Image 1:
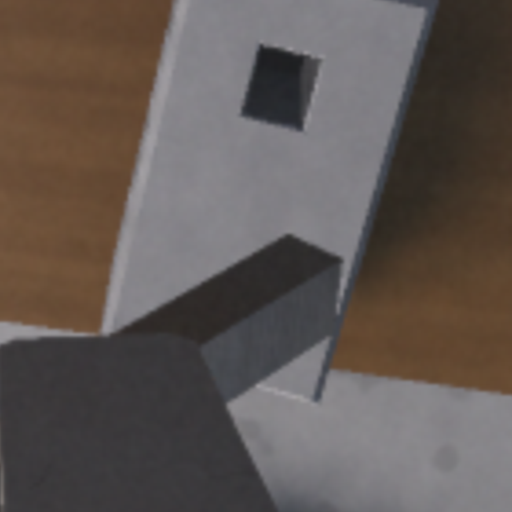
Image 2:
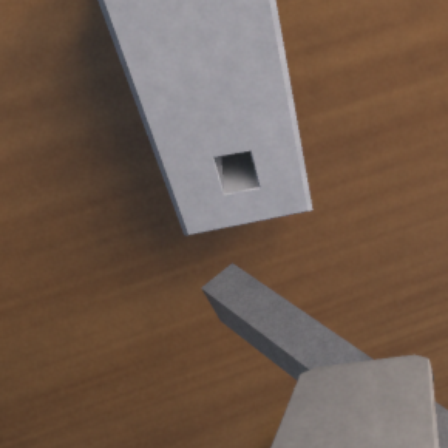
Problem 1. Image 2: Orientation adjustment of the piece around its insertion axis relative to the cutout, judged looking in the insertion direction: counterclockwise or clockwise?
clockwise
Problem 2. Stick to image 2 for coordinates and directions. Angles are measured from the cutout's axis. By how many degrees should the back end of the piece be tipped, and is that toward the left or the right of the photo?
32°, toward the left.
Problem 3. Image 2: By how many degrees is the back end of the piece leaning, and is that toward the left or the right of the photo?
32°, toward the right.
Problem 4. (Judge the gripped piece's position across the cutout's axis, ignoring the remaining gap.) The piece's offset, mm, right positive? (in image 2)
-3.8 mm
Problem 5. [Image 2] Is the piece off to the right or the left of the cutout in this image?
The left
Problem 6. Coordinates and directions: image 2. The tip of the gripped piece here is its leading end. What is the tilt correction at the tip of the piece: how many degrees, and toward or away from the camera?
10° toward the camera
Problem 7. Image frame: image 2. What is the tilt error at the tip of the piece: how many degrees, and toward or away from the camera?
10° away from the camera
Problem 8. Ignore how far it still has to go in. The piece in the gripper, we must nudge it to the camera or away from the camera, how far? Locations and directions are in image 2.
Away from the camera, 3.5 mm.
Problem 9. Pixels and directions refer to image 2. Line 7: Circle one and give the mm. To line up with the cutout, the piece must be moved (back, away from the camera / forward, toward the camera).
Back, away from the camera, 3.5 mm
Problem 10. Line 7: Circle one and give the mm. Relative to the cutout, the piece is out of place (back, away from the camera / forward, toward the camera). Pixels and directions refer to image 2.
Forward, toward the camera, 3.5 mm
